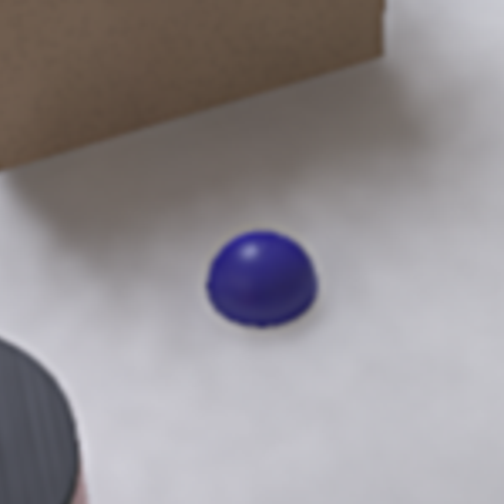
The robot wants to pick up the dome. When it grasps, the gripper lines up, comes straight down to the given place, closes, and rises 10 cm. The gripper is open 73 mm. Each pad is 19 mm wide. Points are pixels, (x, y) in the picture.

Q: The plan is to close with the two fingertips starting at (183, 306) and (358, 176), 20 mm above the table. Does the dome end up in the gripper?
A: No.
